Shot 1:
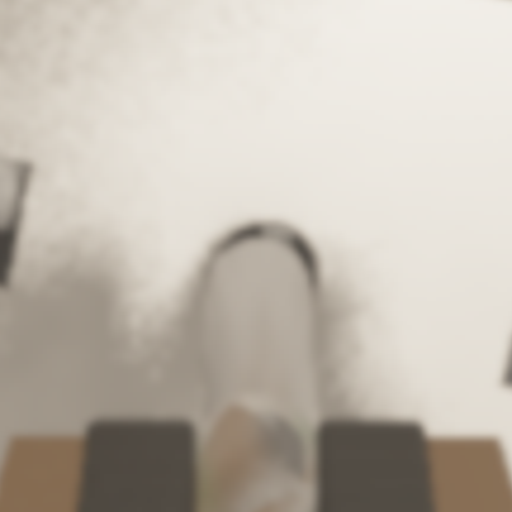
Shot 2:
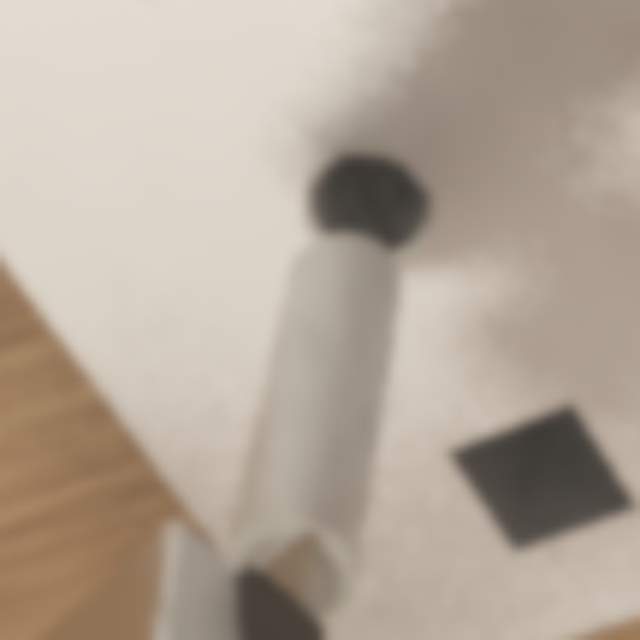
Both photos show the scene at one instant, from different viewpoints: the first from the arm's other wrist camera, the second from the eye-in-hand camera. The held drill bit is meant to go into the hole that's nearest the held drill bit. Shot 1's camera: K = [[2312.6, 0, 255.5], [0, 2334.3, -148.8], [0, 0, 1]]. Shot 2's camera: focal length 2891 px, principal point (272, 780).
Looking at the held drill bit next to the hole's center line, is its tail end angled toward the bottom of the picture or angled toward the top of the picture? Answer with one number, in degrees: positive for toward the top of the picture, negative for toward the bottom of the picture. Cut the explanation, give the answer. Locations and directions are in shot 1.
-4
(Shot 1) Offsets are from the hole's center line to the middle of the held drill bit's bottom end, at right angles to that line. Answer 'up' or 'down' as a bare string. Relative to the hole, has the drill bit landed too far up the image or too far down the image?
up
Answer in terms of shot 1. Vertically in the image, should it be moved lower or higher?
Lower
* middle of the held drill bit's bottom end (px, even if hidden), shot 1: (258, 284)
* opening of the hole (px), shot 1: (266, 275)
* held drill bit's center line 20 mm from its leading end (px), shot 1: (258, 367)
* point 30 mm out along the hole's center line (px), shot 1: (267, 374)
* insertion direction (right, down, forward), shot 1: [0.00, -0.07, 1.00]
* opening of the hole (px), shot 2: (367, 210)
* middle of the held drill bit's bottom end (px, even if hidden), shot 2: (346, 278)
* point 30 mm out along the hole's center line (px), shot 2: (304, 439)
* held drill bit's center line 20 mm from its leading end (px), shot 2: (318, 425)
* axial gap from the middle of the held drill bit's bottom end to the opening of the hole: 7.7 mm
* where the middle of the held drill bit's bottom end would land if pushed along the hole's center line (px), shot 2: (362, 223)
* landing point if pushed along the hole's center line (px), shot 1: (258, 262)
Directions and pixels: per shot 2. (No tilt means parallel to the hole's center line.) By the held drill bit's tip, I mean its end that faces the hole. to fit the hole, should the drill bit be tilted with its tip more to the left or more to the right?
right
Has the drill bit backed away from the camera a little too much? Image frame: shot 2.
Yes
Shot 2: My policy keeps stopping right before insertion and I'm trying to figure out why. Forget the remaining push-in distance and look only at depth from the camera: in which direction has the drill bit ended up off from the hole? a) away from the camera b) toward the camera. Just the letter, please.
a
